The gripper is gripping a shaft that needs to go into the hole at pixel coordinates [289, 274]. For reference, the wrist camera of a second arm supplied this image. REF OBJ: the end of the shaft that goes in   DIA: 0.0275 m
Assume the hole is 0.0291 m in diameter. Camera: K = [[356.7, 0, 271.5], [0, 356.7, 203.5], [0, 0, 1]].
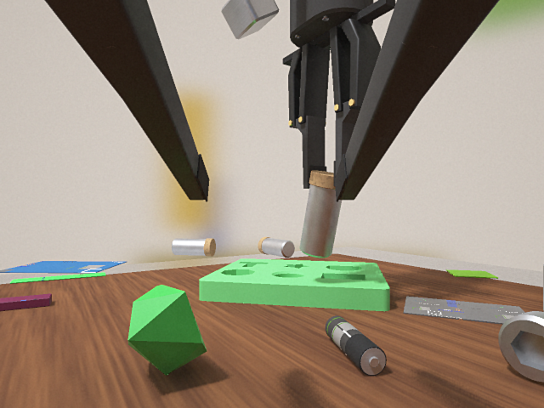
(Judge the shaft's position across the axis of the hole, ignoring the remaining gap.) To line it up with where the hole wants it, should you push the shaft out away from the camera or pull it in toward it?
Push out
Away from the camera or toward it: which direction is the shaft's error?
Toward the camera.
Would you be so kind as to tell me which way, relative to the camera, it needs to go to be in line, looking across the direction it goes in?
Away from the camera
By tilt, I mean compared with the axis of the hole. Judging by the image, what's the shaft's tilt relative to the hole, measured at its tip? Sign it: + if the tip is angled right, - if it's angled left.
-9°
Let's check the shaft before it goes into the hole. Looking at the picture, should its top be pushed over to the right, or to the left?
Left
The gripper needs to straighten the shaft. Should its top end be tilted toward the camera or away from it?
away
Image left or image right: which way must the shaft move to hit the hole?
Image left
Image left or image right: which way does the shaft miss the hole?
Image right
